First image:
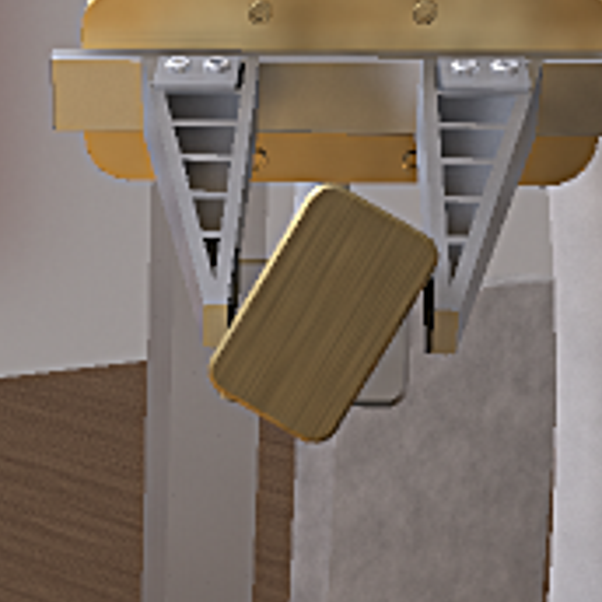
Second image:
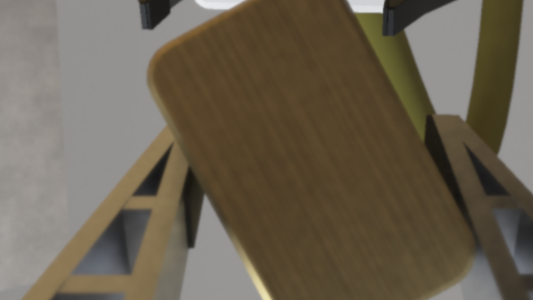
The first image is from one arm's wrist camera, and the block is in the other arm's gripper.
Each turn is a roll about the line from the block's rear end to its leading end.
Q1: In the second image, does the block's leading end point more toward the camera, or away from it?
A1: away

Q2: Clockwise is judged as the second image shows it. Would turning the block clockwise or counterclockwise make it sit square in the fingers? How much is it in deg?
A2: clockwise, 29°

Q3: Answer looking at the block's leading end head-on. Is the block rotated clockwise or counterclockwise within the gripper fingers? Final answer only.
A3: clockwise

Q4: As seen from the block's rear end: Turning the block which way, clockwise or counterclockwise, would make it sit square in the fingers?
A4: clockwise

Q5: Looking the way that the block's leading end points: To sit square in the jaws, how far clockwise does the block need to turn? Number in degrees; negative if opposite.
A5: +29
